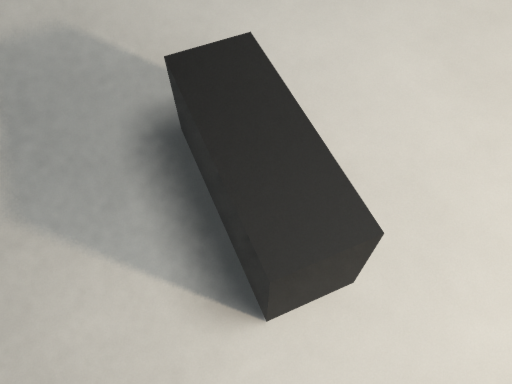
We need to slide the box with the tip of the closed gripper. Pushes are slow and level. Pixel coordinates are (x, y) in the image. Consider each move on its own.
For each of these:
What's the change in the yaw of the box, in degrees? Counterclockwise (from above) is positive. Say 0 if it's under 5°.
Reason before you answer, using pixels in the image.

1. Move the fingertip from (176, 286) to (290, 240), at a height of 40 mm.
Center of mass: (258, 168)
Looking along the push, its line passes 44 mm right of the center of mass.
Pushing on the right turns it counterclockwise.
Answer: 23

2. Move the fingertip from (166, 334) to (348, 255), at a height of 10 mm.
Center of mass: (258, 168)
Looking along the push, its line passes 50 mm right of the center of mass.
Pushing on the right turns it counterclockwise.
Answer: 51

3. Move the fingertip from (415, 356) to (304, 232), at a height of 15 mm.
Center of mass: (258, 168)
The line of the push goes through the center of mass.
That leaves almost no lever to turn it.
Answer: 0
